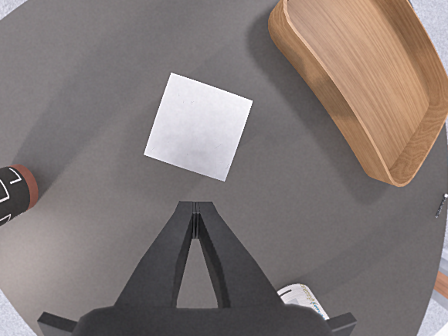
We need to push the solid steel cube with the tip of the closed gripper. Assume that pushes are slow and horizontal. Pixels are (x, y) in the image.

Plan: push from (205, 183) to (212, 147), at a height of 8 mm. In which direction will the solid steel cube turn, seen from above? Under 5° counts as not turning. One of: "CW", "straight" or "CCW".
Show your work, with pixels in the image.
In the image, it goes mostly up.
The center of mass is at (197, 126).
The push's line passes right of the center of mass.
Pushing up, right of the center of mass, turns it counterclockwise.
Answer: CCW
